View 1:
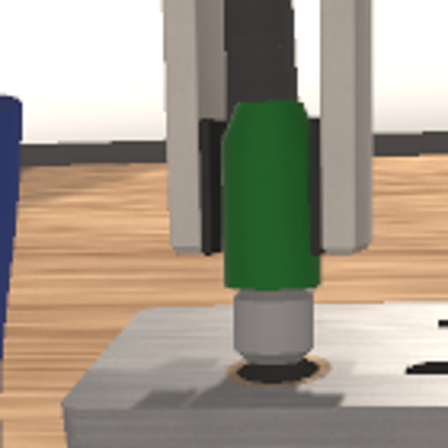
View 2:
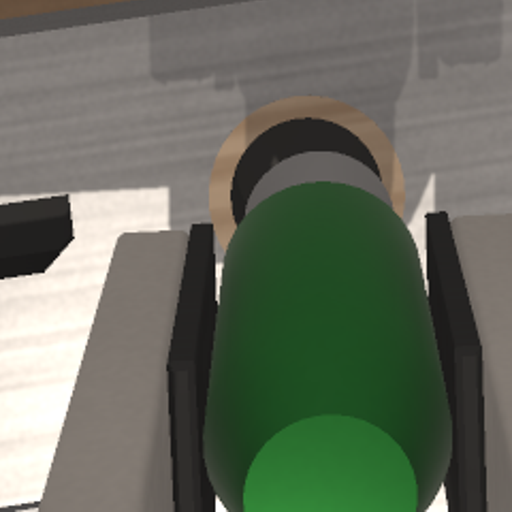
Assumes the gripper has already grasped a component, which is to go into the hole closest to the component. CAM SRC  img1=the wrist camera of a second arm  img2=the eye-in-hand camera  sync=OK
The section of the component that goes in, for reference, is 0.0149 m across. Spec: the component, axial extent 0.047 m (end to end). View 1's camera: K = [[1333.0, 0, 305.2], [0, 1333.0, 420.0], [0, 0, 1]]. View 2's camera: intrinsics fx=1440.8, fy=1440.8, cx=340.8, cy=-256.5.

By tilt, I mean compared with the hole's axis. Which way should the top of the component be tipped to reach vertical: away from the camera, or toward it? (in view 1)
toward
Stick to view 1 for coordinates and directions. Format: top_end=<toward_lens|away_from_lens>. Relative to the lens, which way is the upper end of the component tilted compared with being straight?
top_end=away_from_lens
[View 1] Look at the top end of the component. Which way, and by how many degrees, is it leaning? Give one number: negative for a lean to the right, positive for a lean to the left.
-3°
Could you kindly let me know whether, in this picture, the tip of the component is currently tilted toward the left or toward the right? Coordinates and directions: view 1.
The tip is tilted toward the left.
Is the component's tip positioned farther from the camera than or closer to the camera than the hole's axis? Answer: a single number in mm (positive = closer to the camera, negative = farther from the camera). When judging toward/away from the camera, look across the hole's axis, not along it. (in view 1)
-2
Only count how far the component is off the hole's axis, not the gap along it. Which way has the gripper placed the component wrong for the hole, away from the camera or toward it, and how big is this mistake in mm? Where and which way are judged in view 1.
Away from the camera, 2 mm.
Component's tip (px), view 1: [274, 360]
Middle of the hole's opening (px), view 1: [278, 370]
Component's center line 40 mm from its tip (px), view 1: [270, 141]
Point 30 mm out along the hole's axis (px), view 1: [267, 210]
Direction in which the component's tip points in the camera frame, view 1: [0.01, 0.98, 0.21]
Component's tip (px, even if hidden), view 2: [319, 215]
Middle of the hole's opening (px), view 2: [307, 195]
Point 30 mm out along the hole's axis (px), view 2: [310, 282]
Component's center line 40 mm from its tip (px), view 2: [328, 441]
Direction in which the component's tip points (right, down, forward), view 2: [-0.03, -0.08, 1.00]
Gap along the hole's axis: 1 mm
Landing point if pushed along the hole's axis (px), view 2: [319, 212]
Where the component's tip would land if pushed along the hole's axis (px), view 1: [274, 367]
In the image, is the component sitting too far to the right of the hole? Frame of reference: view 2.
Yes
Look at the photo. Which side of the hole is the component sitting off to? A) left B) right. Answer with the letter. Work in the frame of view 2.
B
